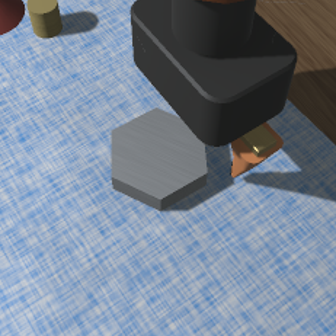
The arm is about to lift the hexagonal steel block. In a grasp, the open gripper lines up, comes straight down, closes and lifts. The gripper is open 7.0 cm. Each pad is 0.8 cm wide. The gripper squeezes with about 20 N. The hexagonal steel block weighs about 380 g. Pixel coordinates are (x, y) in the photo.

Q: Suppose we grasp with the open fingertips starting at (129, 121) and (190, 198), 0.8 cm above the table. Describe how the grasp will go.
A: It's held firmly, and lifts cleanly.
